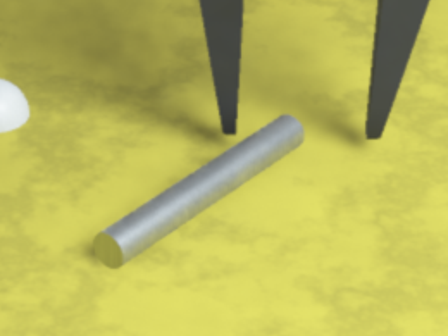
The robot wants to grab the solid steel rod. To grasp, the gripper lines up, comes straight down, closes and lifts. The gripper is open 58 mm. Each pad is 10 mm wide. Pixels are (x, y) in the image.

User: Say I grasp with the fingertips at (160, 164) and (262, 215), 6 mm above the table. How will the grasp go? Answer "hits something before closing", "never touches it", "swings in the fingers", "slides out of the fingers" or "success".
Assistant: success
